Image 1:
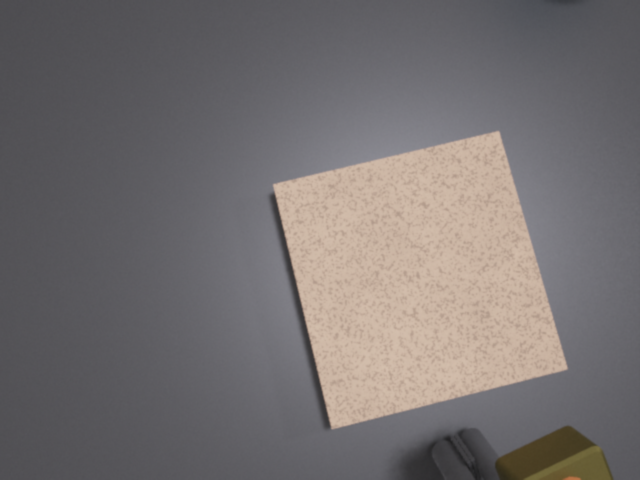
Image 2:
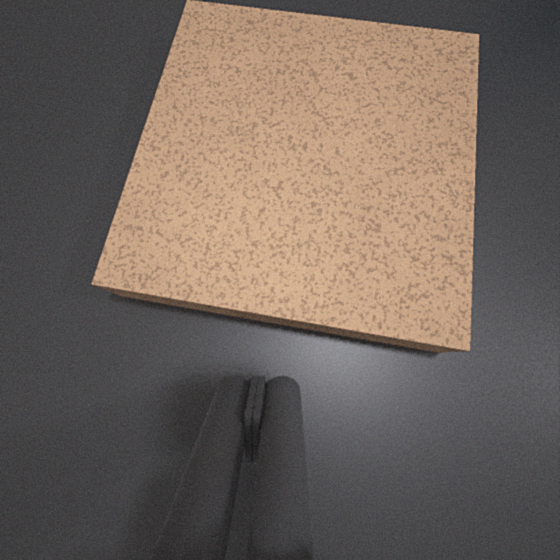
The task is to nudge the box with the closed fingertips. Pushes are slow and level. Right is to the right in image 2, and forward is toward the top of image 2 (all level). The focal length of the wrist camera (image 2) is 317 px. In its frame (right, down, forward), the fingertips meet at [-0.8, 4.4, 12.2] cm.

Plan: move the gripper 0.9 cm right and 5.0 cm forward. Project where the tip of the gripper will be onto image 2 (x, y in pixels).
[283, 270]

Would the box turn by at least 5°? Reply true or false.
false
